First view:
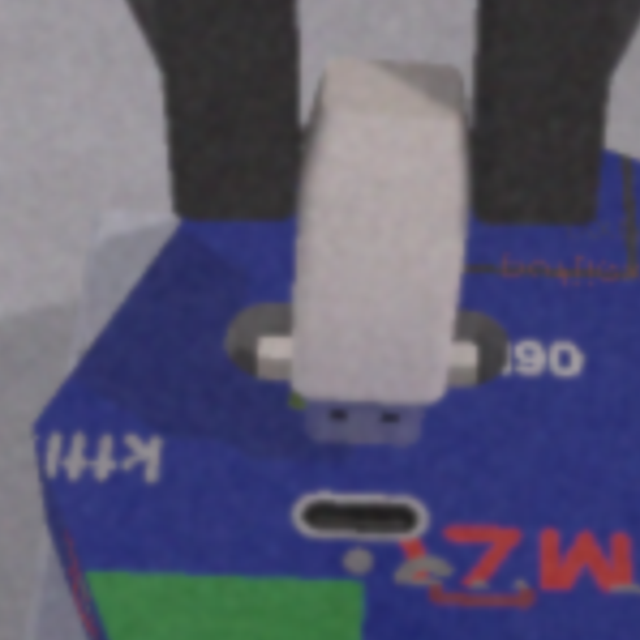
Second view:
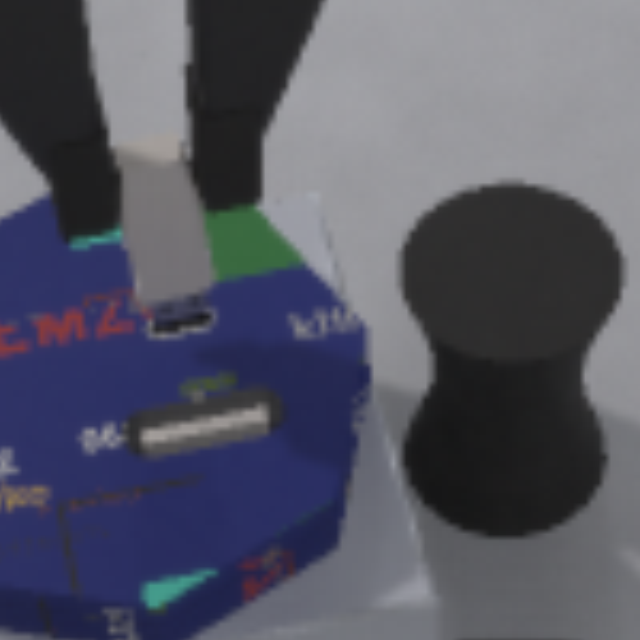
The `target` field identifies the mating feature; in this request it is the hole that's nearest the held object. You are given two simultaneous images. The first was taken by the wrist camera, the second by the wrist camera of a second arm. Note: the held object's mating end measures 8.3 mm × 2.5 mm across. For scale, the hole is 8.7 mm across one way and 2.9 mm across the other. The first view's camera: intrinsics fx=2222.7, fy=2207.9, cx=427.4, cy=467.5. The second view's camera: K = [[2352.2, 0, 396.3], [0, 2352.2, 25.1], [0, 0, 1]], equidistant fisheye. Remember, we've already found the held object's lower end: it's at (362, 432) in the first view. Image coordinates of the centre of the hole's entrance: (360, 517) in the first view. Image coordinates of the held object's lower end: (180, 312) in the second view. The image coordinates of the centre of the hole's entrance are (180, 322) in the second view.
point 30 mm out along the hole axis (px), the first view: (369, 227)
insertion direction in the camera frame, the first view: [-0.04, 0.63, 0.78]
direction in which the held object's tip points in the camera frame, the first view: [-0.08, 0.61, 0.79]
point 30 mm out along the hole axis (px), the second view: (160, 184)
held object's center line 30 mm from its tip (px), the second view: (150, 168)
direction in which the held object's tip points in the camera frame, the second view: [0.06, 0.70, 0.71]
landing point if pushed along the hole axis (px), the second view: (184, 339)
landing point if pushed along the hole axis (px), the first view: (360, 485)
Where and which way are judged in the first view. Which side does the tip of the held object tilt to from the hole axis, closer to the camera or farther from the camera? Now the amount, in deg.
farther, 1 degree
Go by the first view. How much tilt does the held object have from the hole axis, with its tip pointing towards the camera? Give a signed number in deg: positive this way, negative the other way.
-1
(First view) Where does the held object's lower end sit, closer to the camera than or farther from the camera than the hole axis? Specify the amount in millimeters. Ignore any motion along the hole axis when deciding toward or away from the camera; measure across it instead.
farther, 3.0 mm
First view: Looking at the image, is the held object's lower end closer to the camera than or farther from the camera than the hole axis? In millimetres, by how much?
farther, 3.0 mm
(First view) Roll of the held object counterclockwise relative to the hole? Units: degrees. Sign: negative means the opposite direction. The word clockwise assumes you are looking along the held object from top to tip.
1
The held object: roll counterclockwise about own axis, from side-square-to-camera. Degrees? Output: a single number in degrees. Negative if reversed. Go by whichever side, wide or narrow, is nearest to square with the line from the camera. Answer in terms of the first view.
3
